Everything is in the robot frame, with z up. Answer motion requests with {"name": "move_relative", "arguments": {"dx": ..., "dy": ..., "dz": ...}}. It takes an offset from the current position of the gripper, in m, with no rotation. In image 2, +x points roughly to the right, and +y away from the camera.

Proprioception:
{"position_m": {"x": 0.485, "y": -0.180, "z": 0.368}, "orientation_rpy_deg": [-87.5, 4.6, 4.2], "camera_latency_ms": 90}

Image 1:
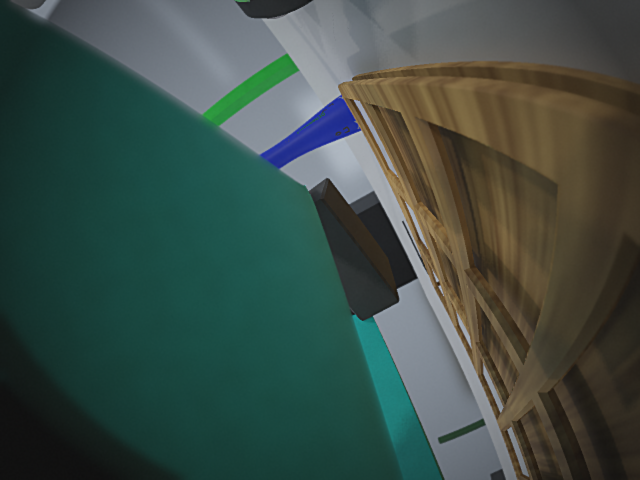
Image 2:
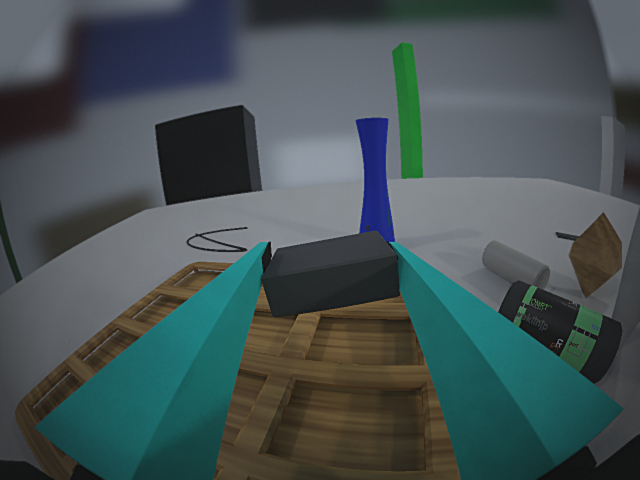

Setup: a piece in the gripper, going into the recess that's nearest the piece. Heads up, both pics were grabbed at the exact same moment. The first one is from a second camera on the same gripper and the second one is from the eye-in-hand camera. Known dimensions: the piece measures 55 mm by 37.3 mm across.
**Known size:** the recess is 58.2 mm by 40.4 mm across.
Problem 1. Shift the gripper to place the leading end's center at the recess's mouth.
{"name": "move_relative", "arguments": {"dx": 0.015, "dy": 0.000, "dz": -0.030}}
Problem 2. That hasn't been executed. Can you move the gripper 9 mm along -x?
{"name": "move_relative", "arguments": {"dx": -0.009, "dy": 0.000, "dz": 0.000}}
